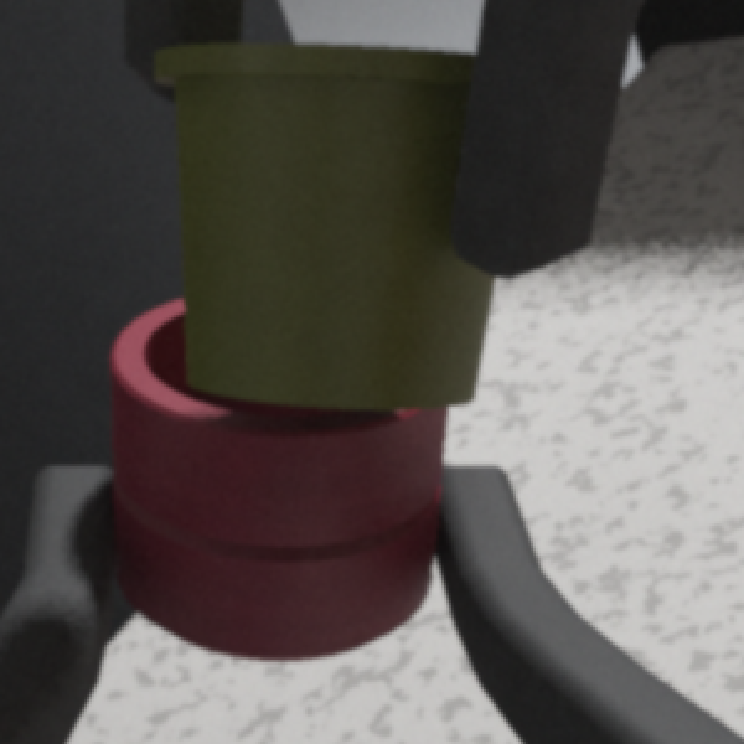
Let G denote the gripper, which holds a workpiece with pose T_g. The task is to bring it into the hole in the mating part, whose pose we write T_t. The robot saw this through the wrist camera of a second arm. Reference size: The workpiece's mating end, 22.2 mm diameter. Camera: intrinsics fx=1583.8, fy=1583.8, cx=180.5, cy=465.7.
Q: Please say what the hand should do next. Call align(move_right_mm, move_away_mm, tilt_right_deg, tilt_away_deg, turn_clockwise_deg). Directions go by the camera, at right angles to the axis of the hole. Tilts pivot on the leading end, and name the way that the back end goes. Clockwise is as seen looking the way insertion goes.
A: align(-4.2, 17.5, -1, -19, 0)
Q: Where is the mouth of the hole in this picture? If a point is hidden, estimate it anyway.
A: x=281, y=352
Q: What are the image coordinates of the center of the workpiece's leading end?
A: x=330, y=388
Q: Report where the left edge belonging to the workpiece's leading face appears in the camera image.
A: x=188, y=380
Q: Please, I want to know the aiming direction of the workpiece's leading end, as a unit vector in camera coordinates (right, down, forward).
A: [-0.05, 0.98, 0.18]
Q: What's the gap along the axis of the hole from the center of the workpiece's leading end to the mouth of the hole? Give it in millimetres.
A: 5.4 mm
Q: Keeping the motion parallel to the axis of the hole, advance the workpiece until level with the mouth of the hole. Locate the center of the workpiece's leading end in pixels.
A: x=326, y=449
